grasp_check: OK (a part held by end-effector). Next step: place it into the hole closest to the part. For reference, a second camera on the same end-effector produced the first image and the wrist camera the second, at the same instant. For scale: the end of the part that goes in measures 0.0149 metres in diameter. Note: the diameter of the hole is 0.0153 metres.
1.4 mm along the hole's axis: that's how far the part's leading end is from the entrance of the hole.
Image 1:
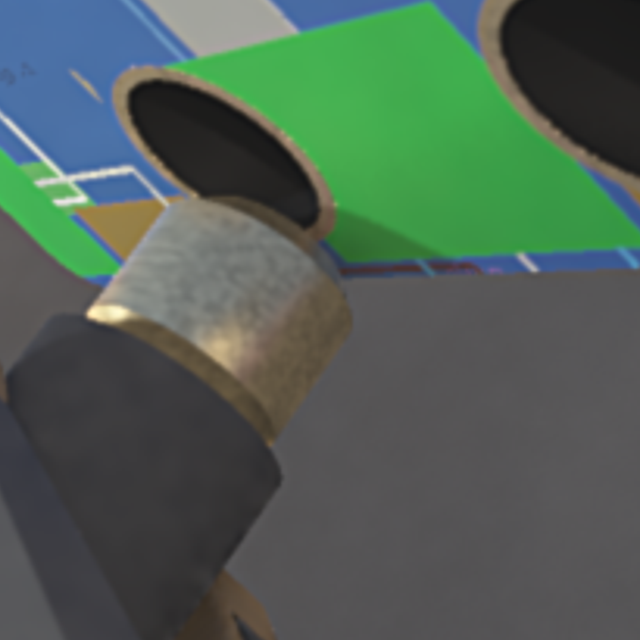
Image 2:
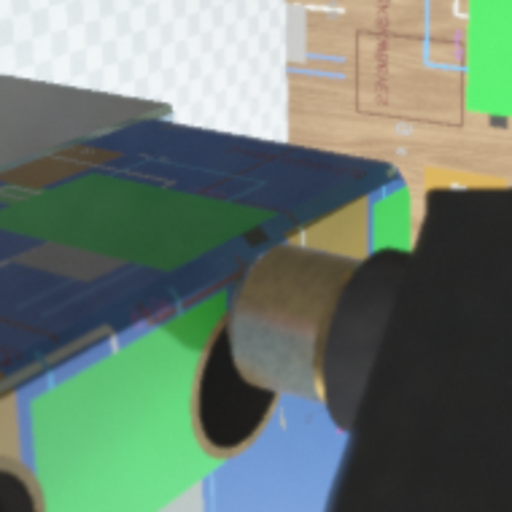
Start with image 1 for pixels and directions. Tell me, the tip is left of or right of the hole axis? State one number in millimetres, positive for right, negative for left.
+6.5

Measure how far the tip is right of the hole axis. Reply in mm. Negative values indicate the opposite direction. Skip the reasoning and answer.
+6.5

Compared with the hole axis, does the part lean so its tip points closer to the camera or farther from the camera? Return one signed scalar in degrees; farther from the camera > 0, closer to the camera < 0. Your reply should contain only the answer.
0
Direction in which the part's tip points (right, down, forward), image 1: [0.61, -0.74, 0.28]
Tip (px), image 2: [257, 309]
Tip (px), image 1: [274, 247]
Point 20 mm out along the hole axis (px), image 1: [50, 384]
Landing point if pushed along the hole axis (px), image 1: [284, 232]

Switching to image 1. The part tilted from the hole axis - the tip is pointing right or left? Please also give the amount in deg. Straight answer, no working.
0°
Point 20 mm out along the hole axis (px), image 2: [407, 425]
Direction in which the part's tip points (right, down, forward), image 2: [-0.86, -0.14, 0.49]

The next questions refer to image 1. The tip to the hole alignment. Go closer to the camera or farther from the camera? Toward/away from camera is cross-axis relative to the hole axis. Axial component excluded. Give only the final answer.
Closer

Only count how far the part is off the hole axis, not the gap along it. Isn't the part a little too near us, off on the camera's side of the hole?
No
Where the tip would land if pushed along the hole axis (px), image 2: [247, 306]
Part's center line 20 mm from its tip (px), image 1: [109, 474]
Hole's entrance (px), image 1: [221, 156]
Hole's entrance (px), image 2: [242, 377]
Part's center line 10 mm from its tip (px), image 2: [339, 330]
